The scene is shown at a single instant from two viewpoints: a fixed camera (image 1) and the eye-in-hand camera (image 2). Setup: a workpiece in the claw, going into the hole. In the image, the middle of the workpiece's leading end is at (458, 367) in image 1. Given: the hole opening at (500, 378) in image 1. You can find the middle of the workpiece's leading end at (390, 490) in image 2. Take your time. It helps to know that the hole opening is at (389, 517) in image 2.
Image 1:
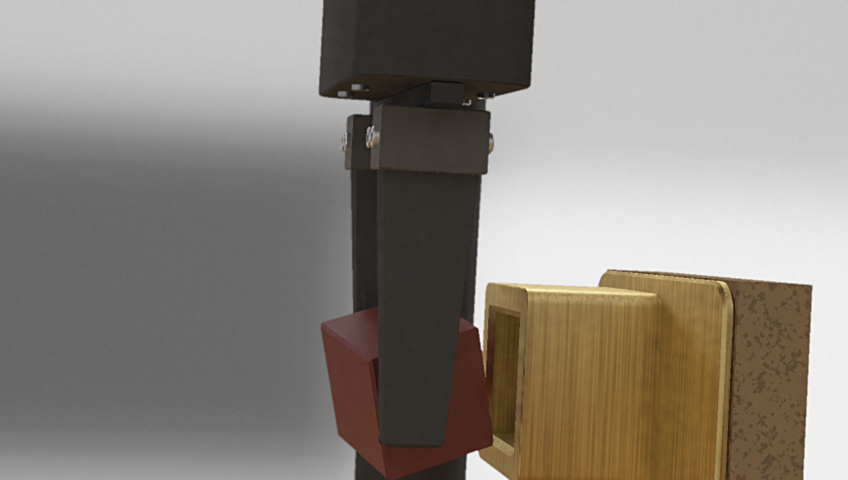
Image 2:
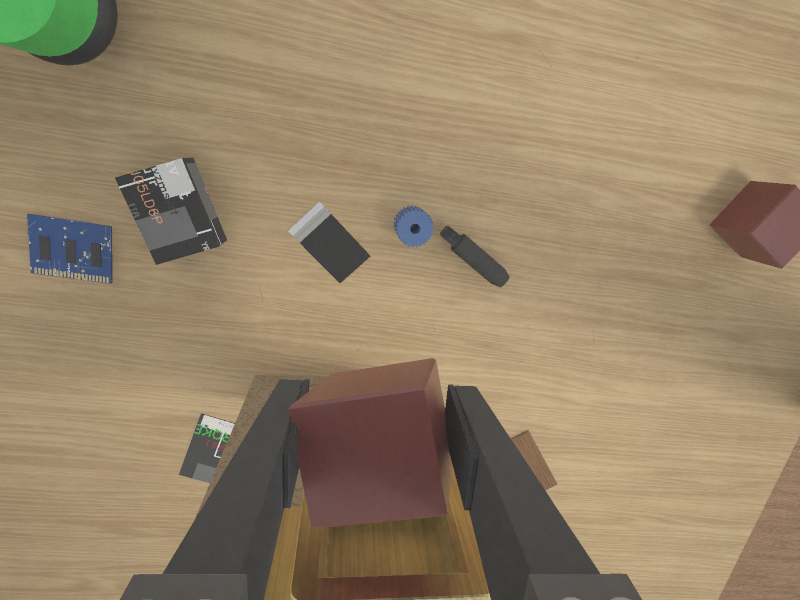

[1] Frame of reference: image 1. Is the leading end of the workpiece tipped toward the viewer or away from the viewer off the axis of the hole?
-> Away
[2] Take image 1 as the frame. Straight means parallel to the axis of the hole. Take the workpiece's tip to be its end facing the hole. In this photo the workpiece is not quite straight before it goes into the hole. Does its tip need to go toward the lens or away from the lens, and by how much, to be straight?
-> Toward the lens, 12°
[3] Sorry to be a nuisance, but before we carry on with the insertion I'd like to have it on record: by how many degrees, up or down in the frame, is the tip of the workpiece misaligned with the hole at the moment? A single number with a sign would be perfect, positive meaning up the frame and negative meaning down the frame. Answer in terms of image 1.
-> +18°
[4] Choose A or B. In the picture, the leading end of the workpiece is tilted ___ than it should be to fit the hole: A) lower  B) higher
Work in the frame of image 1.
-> B
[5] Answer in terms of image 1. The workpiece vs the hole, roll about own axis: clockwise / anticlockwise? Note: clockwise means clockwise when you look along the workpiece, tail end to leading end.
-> Clockwise
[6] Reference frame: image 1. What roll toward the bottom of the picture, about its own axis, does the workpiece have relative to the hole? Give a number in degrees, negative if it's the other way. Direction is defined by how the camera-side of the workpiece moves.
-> 14
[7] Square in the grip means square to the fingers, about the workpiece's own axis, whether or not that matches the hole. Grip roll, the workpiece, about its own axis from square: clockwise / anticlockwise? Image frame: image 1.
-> Clockwise
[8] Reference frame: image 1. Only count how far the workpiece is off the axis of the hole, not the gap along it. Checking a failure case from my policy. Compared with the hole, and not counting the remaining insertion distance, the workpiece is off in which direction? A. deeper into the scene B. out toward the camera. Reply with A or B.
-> B
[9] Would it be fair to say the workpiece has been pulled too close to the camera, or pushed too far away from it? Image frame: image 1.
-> pulled
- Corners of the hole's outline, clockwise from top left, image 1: (489, 311), (518, 318), (512, 451), (484, 432)
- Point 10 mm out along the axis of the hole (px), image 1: (467, 377)
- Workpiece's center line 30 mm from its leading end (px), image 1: (366, 395)
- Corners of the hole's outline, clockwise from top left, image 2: (331, 476), (437, 476), (460, 567), (325, 571)
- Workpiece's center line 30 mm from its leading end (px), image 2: (372, 393)
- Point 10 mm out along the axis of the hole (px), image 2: (391, 491)
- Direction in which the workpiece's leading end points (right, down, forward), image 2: [0.18, 0.98, 0.05]
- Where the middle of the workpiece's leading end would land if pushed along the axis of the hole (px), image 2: (387, 524)
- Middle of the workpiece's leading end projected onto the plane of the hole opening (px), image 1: (501, 368)
